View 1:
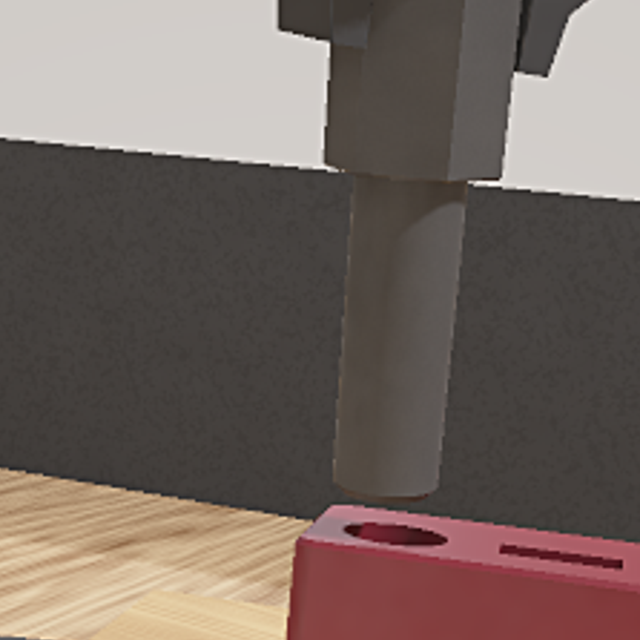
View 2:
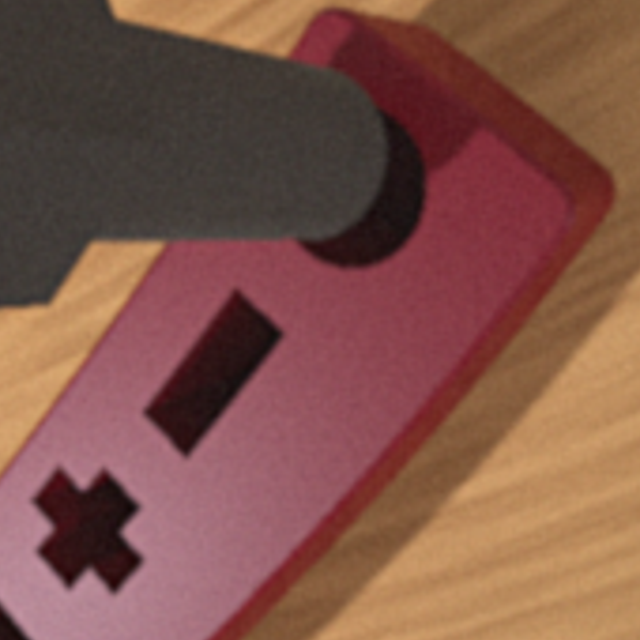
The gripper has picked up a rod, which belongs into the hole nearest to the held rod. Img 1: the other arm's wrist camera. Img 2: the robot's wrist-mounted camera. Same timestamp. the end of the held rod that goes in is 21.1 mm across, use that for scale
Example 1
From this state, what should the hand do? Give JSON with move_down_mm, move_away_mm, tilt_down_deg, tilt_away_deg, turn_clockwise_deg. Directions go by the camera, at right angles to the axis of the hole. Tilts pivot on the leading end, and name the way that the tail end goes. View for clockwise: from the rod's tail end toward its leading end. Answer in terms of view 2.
{"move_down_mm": 4.6, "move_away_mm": -0.7, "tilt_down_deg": 5, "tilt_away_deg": -4, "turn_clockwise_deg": 0}
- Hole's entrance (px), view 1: [395, 534]
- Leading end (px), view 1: [384, 491]
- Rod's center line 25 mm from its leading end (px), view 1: [395, 365]
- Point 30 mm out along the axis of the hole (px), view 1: [413, 384]
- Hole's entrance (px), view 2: [350, 185]
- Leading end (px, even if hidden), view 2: [315, 153]
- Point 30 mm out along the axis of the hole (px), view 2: [255, 200]
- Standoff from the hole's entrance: 9.0 mm
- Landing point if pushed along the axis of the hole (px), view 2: [341, 151]
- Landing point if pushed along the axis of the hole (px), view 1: [379, 535]
